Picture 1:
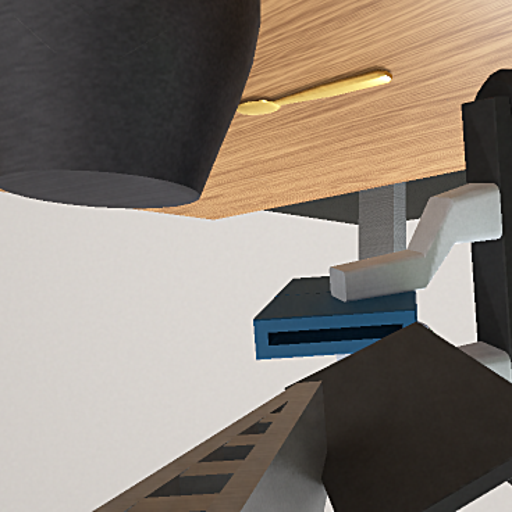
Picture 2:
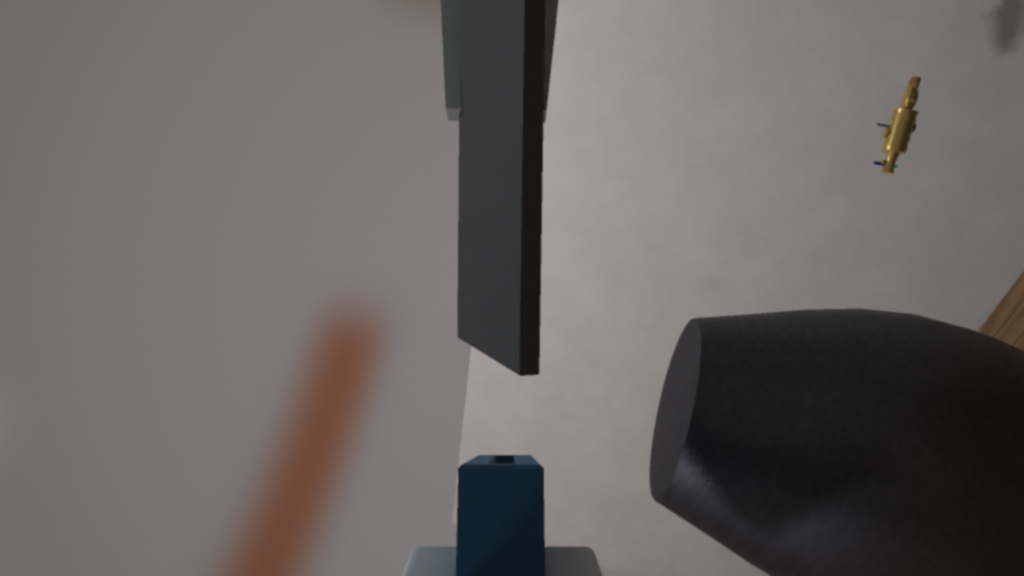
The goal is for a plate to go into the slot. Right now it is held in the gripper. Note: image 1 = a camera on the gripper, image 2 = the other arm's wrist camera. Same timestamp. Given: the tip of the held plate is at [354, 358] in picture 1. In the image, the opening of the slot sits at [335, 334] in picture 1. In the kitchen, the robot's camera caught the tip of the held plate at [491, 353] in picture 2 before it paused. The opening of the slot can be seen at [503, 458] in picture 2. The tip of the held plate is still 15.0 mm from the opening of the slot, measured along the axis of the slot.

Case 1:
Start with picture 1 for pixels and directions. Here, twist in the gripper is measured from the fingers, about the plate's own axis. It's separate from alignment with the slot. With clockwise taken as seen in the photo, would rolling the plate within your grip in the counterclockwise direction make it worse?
Yes
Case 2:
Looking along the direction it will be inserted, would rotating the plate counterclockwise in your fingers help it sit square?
No
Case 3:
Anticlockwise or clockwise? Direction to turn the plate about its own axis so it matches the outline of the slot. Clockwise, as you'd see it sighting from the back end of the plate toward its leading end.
clockwise
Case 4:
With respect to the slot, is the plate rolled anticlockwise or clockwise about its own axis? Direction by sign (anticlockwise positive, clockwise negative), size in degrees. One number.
+19
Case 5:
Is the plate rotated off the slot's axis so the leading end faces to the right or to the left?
left
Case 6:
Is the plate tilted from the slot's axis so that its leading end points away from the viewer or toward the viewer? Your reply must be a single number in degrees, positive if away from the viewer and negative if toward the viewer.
+8
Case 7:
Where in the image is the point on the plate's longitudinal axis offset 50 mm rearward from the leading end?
[427, 443]
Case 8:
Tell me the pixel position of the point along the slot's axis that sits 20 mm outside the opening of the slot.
[325, 359]
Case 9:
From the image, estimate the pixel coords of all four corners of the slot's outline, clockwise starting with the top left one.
[267, 332], [402, 323], [403, 336], [268, 345]
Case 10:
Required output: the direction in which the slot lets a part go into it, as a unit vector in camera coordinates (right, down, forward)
[0.02, -0.04, 1.00]
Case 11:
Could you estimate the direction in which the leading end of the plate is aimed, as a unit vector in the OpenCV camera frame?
[-0.28, 0.00, 0.96]
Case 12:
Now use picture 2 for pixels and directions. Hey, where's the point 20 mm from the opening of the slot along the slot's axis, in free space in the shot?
[503, 326]
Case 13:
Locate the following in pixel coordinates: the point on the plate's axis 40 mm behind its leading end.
[494, 74]
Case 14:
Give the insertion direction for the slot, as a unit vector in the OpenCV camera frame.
[0.00, 0.97, -0.24]
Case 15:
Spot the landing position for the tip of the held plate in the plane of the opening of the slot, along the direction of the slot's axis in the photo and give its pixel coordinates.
[490, 460]
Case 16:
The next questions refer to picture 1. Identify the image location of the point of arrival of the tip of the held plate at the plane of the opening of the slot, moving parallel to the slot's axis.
[359, 340]
